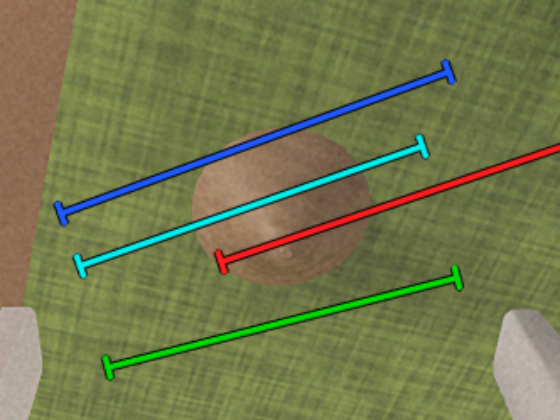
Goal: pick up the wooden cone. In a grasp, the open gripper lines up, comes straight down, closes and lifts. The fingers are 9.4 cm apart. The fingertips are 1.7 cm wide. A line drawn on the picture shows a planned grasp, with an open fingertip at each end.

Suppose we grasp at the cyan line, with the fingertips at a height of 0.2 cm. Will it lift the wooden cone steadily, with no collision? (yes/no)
no
